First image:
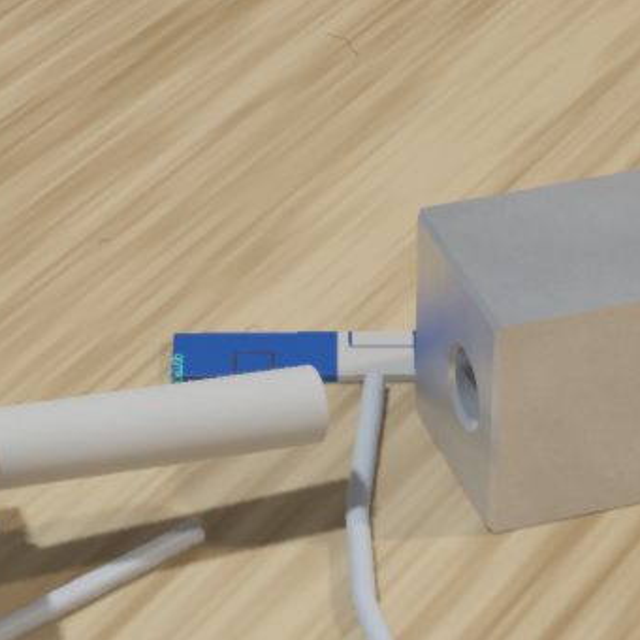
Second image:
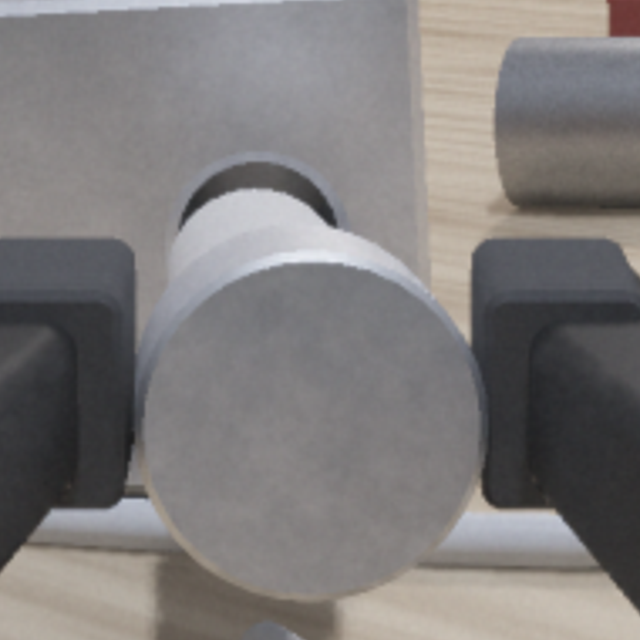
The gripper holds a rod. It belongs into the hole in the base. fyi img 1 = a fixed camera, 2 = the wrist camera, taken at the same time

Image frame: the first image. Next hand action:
Swing the rod's rear end 3° down in the image and 5° away from the camera, pivoting on its tip. Shift the rod 2 mm down in the image and 2 mm away from the camera. Then push it straight in.
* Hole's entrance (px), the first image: (463, 387)
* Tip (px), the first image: (313, 404)
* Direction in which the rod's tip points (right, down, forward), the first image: [0.93, -0.15, 0.33]
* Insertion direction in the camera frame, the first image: [0.95, -0.20, 0.24]
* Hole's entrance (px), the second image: (258, 243)
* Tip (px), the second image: (255, 278)
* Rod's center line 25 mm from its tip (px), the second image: (269, 314)
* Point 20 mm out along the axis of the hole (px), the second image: (258, 289)
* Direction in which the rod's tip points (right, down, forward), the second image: [-0.05, -0.13, 0.99]
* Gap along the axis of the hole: 29 mm
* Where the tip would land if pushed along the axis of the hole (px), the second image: (255, 214)
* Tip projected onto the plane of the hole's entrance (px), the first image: (463, 375)
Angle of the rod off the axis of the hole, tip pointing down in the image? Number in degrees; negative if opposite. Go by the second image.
5
